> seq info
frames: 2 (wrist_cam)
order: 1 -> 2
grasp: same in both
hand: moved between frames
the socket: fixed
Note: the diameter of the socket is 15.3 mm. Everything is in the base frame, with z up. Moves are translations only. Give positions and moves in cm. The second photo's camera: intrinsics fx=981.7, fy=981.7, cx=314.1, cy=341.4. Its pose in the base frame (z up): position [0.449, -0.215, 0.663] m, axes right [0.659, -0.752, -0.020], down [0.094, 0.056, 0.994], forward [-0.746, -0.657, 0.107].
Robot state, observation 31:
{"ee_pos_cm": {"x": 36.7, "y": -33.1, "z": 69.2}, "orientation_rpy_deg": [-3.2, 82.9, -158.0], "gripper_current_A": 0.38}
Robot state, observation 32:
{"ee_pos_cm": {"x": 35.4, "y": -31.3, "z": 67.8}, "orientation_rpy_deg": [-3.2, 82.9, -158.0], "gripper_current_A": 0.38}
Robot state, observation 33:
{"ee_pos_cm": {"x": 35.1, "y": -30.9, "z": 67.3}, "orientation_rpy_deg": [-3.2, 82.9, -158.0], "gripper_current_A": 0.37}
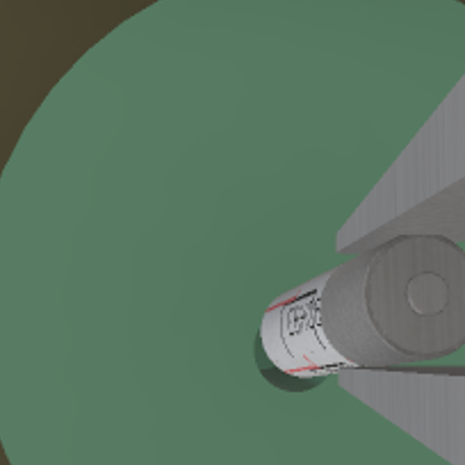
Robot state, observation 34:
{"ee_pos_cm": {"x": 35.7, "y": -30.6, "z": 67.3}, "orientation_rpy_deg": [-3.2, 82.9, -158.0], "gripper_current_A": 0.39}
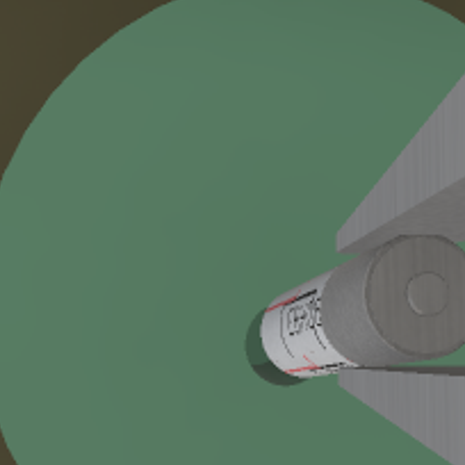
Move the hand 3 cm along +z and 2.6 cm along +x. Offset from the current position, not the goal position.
{"x": 2.6, "y": 0.0, "z": 3.0}
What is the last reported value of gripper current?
0.39 A
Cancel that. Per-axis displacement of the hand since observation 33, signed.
{"x": 0.6, "y": 0.3, "z": 0.0}
